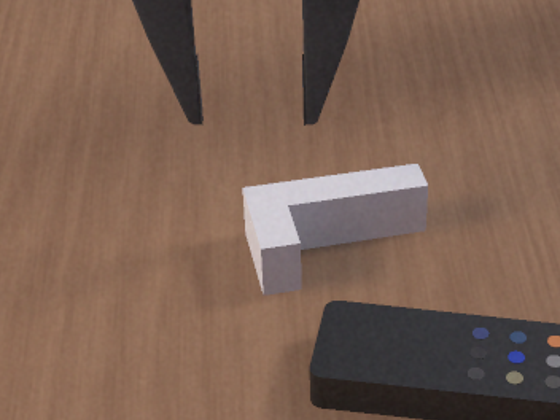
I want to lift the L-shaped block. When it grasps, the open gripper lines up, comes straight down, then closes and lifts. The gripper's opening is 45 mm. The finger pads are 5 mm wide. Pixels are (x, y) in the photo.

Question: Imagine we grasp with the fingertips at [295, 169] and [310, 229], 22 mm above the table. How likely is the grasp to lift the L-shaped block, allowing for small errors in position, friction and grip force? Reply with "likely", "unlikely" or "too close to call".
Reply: likely
